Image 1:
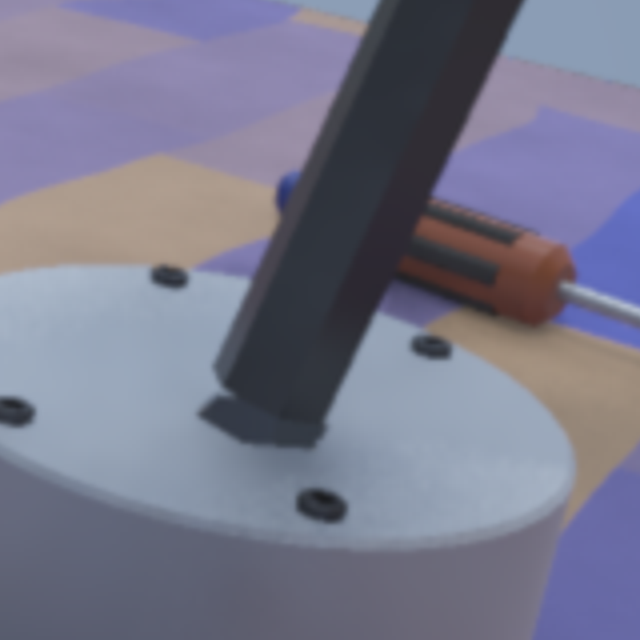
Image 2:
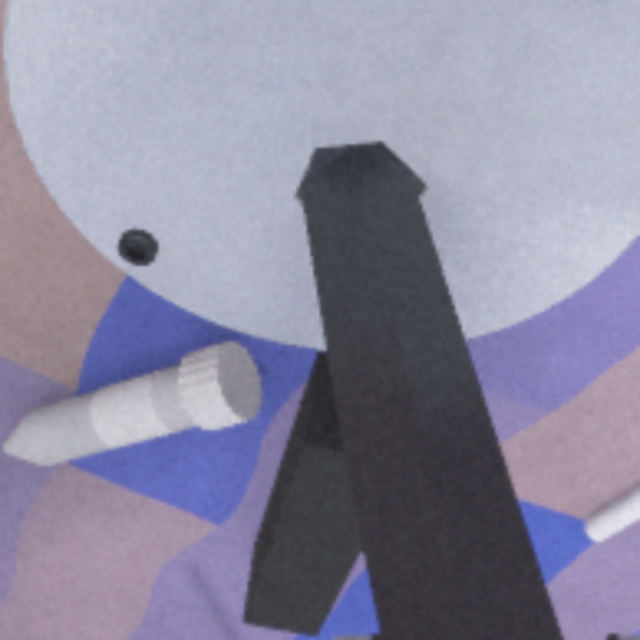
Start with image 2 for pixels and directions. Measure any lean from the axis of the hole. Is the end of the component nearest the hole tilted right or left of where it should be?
left
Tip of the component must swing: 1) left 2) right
2
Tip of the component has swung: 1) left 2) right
1
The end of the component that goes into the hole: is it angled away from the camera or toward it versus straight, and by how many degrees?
Away from the camera, 7°
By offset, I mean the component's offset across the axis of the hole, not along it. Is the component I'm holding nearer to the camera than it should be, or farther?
It's nearer than it should be.
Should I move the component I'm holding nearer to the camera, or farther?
I should move it farther.
